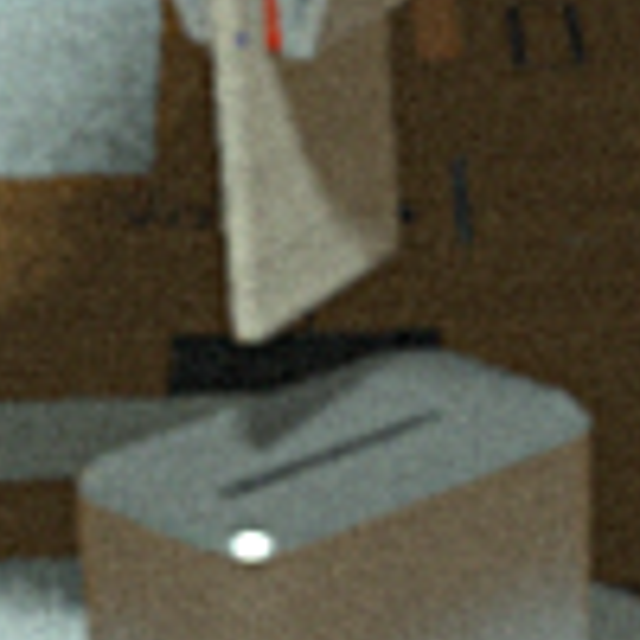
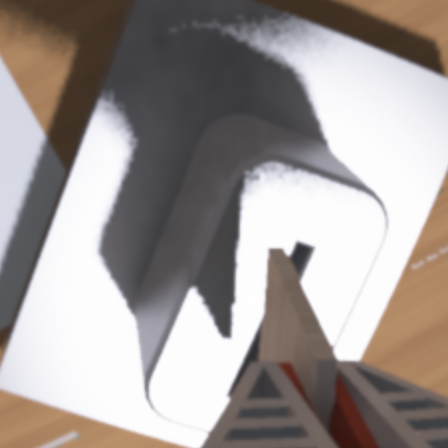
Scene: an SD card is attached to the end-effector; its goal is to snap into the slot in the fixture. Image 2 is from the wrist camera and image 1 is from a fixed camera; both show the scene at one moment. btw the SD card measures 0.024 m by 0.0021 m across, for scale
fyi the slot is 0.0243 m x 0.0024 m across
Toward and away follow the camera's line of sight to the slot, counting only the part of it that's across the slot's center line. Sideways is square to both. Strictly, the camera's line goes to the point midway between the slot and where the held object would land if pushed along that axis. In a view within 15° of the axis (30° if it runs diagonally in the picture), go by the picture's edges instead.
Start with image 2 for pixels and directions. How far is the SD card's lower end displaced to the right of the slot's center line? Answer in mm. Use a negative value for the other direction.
-0.9

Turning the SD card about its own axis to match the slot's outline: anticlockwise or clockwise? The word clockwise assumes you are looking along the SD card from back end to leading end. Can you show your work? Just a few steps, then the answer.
Across its leading end, its midline runs from [260, 337] to [276, 337]
Matched to the slot, that would run from [260, 334] to [276, 339]
So it's rolled about 19° anticlockwise
Final answer: Clockwise

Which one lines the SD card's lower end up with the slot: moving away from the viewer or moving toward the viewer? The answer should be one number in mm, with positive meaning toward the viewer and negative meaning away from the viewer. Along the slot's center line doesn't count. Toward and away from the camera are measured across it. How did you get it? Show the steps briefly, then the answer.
Image 2: leading end at [268, 337], slot at [270, 323]
Image 1: leading end at [319, 293], slot at [332, 449]
Let g be the gap along the axis, d the offset away from image 2's camera, and s the offset to the right in image 2
s ≈ -0.9 mm
In image 2 it looks 1.4 mm out along the axis: 0.45 g + 0.89 d + 0.01 s = 1.4
In image 1 it looks 12.7 mm out along the axis: 0.92 g - 0.39 d - 0.02 s = 12.7
Solving: g = 11.9 mm, d = -4.4 mm
Final answer: -4.4
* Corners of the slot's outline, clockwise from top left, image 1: [211, 487], [430, 405], [449, 412], [231, 495]
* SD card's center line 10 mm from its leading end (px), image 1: [311, 175]
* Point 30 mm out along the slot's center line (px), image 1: [323, 98]
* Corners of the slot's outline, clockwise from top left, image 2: [297, 242], [313, 248], [243, 399], [228, 395]
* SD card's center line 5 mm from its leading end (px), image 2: [274, 354]
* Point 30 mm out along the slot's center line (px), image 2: [320, 434]
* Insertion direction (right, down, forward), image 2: [0.01, -0.25, 0.97]
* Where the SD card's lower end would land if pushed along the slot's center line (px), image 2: [252, 300]
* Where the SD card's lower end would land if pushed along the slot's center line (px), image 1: [323, 428]

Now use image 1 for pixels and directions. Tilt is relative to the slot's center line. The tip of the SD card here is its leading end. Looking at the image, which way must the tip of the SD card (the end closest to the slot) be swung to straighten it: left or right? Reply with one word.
left

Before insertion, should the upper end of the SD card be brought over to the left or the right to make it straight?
right
